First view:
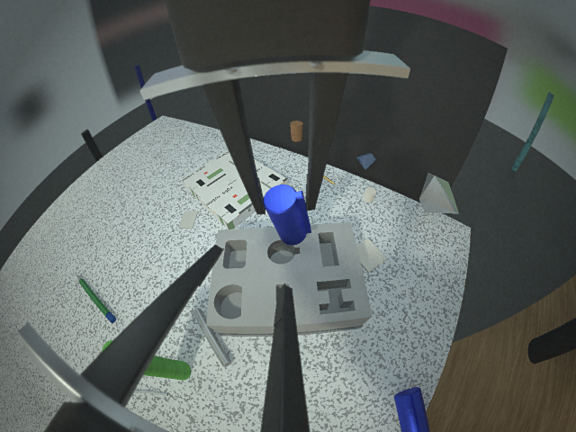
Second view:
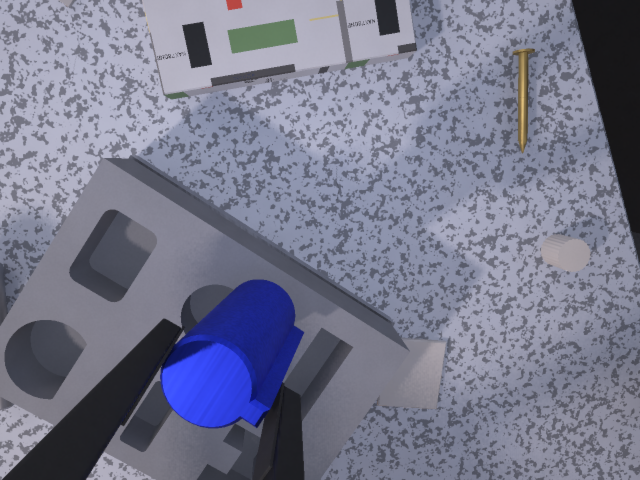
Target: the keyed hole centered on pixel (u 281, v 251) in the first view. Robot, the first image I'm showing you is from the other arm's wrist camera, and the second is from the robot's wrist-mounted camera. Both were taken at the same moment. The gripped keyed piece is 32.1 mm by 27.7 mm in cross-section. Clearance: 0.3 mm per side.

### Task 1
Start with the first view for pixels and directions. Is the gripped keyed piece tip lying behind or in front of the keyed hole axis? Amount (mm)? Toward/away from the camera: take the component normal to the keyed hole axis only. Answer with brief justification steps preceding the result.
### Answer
The first view: tip at [293, 233], keyed hole at [281, 251]
The second view: tip at [261, 312], keyed hole at [215, 318]
Let g be the gap along the axis, d the offset away from the first view's camera, and s the offset to the right in the first view
s ≈ 13.4 mm
In the first view it looks 16.8 mm out along the axis: 0.51 g + 0.86 d - 0.05 s = 16.8
In the second view it looks -8.2 mm out along the axis: 0.32 g - 0.94 d + 0.14 s = -8.2
Solving: g = 10.3 mm, d = 14.2 mm
=> Behind, 14.2 mm

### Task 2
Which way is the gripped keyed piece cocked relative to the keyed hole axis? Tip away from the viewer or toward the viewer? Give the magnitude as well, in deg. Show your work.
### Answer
If it were straight, the gripped keyed piece would be seen about 35° from end-on
It's seen about 28° from end-on
Its rear end leans 35 - 28 = 7° toward the viewer, so its tip points away from the viewer
=> Away, 7°

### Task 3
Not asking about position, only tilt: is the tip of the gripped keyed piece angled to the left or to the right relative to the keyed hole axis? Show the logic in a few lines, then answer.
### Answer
Tip at [293, 233]
50 mm back along its center line: [282, 205]
If it were straight, that would be at [291, 198]
The difference has a component of 9.7 px to the left
At about 1.22 px/mm, that's 9.7 / 1.22 = 8.0 mm
Its rear end leans asin(8.0 / 50) = 9° that way, so its tip points to the right
=> Right

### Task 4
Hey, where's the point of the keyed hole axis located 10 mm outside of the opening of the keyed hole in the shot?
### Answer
[280, 246]

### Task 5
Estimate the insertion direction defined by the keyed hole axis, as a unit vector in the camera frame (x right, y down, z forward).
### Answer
[0.03, 0.64, 0.77]

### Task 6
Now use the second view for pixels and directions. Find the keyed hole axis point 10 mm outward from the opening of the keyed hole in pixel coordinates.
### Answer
[212, 325]

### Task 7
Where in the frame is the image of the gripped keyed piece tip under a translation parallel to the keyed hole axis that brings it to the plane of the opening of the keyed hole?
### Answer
[262, 305]

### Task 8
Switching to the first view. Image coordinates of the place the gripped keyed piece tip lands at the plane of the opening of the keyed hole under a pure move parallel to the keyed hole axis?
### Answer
[293, 238]

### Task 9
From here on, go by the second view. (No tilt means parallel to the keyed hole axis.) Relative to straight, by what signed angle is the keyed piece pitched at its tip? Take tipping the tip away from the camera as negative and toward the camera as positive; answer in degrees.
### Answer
+5°

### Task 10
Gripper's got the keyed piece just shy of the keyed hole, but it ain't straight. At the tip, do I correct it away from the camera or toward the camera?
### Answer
Away
